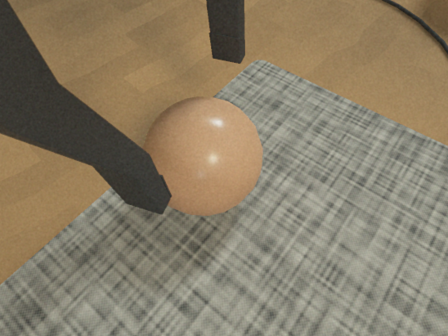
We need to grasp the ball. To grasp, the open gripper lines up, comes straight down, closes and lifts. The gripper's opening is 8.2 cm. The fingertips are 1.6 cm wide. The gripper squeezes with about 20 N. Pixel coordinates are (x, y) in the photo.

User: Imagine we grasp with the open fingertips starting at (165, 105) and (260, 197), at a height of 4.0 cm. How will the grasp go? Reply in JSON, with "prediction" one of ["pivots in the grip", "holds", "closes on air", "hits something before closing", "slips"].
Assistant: {"prediction": "holds"}
